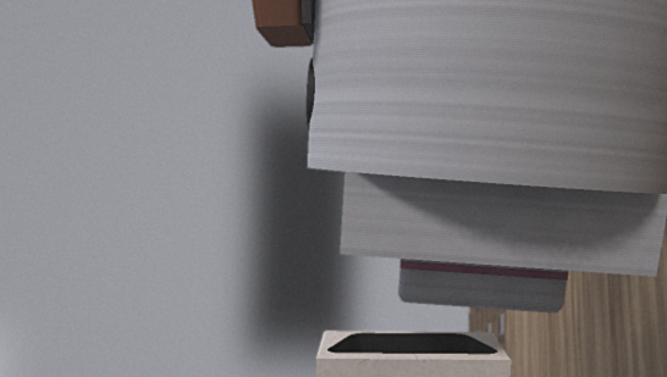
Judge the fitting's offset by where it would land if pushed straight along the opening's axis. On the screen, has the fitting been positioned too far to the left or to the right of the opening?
It has been positioned too far to the right.
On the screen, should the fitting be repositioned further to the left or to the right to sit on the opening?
It should be repositioned further to the left.
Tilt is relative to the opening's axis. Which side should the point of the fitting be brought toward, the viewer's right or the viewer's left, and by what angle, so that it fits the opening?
The viewer's right, 3.7°
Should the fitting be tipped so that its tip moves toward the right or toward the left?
Its tip should move toward the right.
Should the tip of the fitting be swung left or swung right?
It should be swung right.
